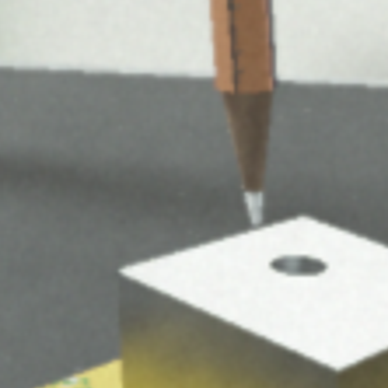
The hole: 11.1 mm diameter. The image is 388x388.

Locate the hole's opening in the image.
(299, 265)
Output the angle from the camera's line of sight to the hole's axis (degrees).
68
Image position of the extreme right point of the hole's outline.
(328, 266)
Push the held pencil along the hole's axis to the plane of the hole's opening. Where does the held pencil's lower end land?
(254, 280)
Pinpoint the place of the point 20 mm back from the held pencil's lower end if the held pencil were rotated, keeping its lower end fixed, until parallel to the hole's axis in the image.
(258, 112)
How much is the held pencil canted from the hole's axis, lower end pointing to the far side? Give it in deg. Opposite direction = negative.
-4
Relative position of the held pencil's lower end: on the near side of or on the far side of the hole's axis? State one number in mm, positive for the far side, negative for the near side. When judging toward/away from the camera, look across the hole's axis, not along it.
-8.3
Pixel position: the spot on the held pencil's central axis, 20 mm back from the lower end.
(248, 110)
